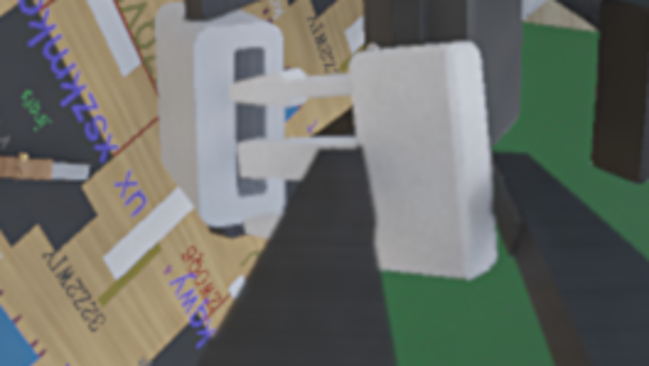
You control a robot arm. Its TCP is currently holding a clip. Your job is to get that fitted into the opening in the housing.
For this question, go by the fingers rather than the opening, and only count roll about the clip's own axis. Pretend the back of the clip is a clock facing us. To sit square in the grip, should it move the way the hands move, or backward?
It should move the way the hands move, 12°.
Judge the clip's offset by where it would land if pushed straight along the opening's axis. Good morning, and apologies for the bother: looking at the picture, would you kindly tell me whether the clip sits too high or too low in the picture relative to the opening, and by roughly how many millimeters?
Too low, by 2 mm
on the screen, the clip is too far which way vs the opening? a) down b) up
a
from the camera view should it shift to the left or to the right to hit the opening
to the right
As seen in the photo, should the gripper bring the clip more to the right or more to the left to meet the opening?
It should bring it more to the right.
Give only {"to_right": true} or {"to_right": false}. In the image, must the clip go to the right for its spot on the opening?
{"to_right": true}
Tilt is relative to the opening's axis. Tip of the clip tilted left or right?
Left
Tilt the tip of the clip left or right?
Right
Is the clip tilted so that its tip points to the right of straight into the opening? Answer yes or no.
no
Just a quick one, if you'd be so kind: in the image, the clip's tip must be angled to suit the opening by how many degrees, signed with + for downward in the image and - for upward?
-12°
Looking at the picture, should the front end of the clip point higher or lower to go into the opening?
higher
